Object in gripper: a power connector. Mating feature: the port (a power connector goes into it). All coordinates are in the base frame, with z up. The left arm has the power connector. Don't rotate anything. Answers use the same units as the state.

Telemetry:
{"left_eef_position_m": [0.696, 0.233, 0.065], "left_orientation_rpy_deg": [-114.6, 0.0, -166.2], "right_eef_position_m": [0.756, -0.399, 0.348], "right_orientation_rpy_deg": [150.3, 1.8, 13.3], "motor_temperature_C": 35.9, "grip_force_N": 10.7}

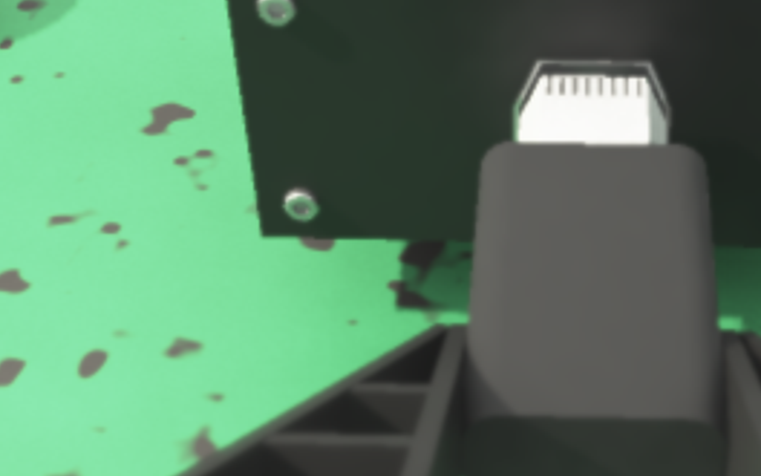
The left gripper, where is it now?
[0.696, 0.233, 0.065]

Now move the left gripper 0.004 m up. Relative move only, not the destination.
[0.000, 0.000, 0.004]
